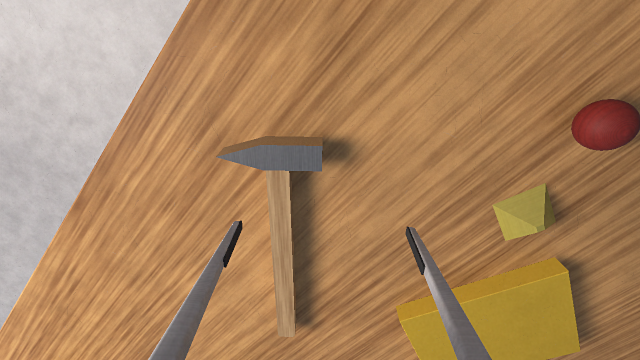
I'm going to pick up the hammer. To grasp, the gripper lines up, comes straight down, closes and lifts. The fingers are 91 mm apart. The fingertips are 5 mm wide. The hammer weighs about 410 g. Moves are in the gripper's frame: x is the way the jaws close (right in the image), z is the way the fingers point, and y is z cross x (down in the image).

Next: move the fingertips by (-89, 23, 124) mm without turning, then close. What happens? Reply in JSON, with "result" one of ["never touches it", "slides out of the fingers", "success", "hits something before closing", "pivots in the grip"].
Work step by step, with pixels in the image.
Open fingertips: (183, 165) and (278, 168)
Their height above the table: 11 mm
Way in: a finger hits the hammer at (278, 174).
Answer: {"result": "hits something before closing"}

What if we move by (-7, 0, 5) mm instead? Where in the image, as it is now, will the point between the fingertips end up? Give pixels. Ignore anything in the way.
(311, 221)

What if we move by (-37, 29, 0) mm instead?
(261, 264)

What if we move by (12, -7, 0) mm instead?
(347, 217)

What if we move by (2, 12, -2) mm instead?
(327, 246)

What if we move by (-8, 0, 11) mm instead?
(311, 215)

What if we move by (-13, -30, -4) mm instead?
(299, 182)

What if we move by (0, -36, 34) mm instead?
(326, 145)
